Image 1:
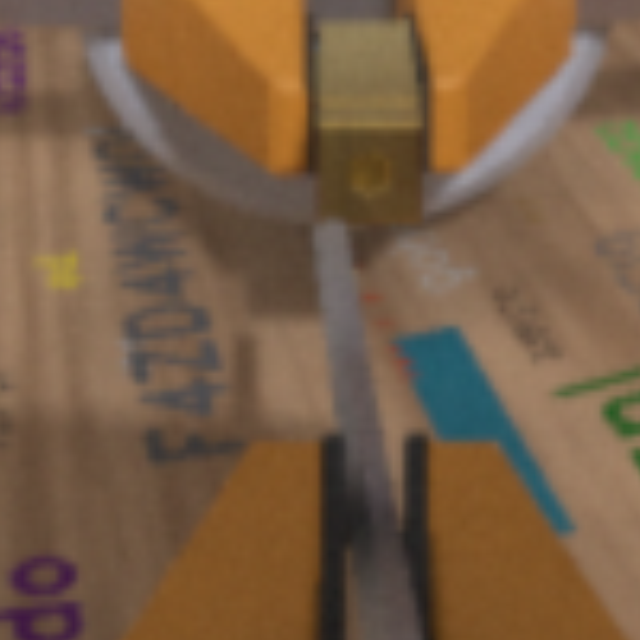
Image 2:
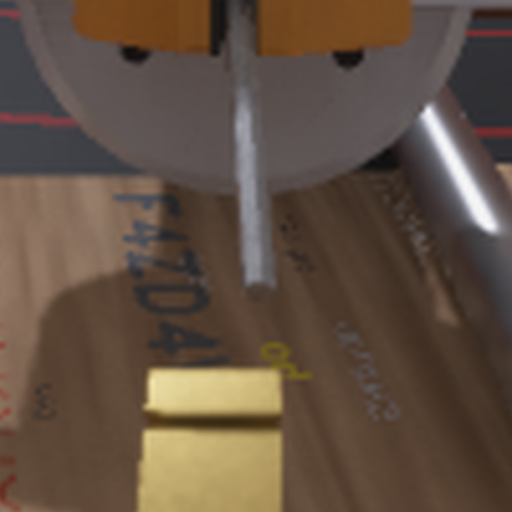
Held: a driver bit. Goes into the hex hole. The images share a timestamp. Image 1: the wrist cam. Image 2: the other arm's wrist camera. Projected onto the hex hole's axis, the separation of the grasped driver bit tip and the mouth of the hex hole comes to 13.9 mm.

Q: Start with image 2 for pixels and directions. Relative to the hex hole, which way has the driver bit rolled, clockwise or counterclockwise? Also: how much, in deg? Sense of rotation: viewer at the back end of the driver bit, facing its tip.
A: Hard to tell from this view: probably between 12° clockwise and 36° counterclockwise. A closer look or another angle would help.
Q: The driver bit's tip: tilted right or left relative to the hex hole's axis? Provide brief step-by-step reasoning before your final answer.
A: Tip at [259, 292]
30 mm back along its center line: [243, 84]
If it were straight, that would be at [257, 102]
The difference has a component of 14.3 px left
At about 9.5 px/mm, that's 14.3 / 9.5 = 1.5 mm
Its back end leans asin(1.5 / 30) = 3° that way, so its tip points right
So: right
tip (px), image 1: [330, 234]
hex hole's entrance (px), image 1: [369, 174]
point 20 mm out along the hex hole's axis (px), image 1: [374, 267]
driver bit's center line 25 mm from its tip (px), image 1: [348, 355]
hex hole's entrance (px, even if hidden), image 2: [214, 411]
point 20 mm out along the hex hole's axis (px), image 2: [220, 249]
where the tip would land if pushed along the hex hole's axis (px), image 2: [259, 410]
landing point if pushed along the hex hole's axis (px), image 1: [331, 172]
